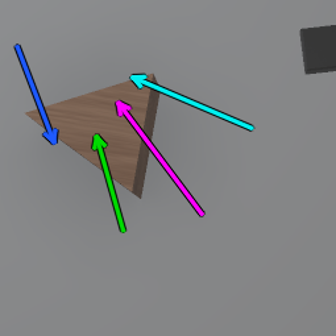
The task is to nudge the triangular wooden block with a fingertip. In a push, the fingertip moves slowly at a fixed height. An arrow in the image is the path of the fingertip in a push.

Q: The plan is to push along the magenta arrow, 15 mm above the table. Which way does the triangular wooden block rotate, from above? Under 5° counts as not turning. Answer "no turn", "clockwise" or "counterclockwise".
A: counterclockwise
